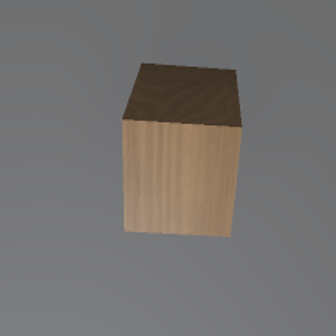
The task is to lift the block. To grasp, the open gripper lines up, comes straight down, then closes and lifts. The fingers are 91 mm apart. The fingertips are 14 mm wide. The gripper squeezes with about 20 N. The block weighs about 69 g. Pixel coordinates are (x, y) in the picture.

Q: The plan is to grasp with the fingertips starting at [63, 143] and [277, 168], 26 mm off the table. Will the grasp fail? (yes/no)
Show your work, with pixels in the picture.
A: Way in: clear.
The fingers overlap it by 32 mm from their tips.
Width at the pads: 40 mm
Once gripped, the pads press on it head-on.
Weight: about 69 g
Center of mass: [183, 145], 7 mm horizontally from the middle of where it's gripped
The pads can hold that.
Answer: no
